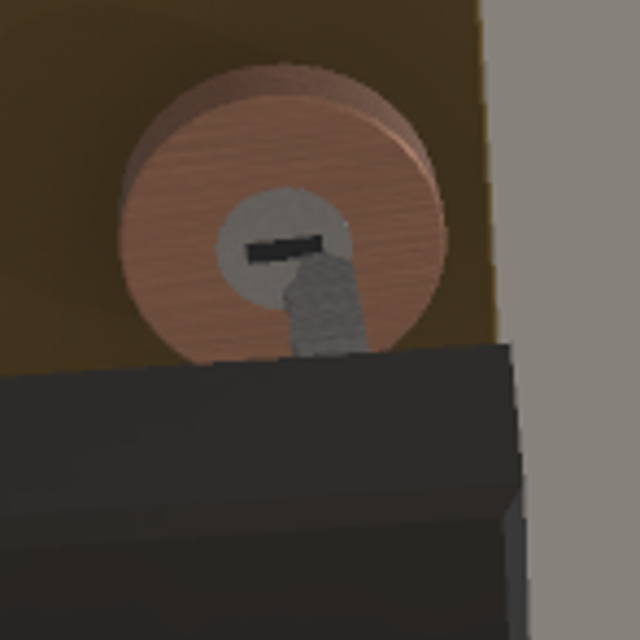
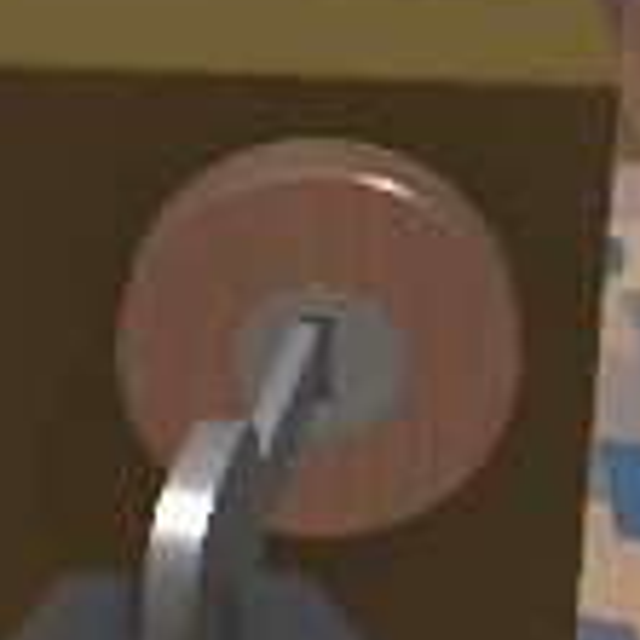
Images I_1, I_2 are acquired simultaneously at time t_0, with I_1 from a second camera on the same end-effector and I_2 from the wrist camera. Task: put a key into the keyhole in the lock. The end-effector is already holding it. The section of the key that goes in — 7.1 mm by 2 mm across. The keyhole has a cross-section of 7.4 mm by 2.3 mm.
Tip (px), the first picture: (314, 263)
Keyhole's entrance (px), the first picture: (284, 249)
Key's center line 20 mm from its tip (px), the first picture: (325, 347)
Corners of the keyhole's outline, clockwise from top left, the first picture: (244, 243), (321, 234), (324, 255), (247, 264)
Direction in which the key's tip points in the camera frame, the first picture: [-0.10, -0.49, 0.87]
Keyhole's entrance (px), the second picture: (316, 361)
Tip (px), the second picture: (313, 350)
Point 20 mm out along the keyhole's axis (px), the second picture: (307, 480)
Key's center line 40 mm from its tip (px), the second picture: (201, 615)
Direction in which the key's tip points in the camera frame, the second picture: [0.21, -0.38, 0.90]
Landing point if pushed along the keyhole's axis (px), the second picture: (314, 330)
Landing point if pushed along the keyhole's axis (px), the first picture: (311, 244)
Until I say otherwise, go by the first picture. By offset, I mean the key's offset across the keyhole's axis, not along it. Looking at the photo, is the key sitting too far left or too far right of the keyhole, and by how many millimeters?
Too far right, 2.7 mm
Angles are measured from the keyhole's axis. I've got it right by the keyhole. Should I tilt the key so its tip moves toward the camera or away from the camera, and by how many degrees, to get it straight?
Tip toward the camera, 8.0°
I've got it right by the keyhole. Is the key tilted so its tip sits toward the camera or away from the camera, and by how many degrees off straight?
Tip away from the camera, 8.0°
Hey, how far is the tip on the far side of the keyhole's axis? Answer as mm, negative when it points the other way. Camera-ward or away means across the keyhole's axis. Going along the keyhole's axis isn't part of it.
-0.3
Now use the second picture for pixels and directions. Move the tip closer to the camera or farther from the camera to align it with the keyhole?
Farther
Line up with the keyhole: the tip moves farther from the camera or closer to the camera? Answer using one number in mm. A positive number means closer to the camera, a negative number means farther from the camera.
-2.6
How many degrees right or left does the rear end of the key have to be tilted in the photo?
8.0° right.
